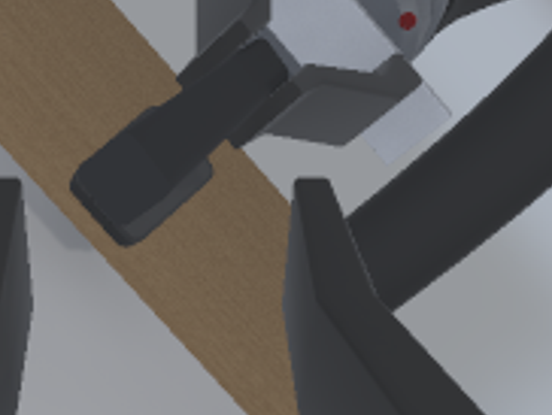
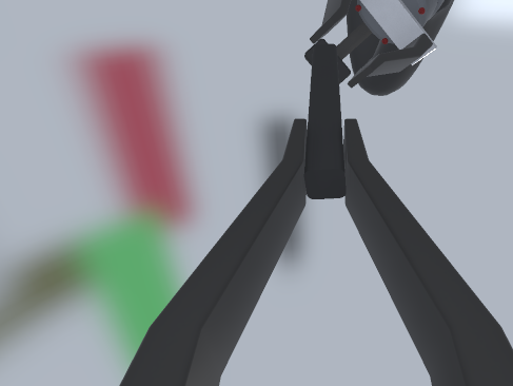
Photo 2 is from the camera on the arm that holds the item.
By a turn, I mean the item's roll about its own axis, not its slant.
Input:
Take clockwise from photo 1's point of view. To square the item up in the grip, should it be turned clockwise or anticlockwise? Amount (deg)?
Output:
5 degrees anticlockwise
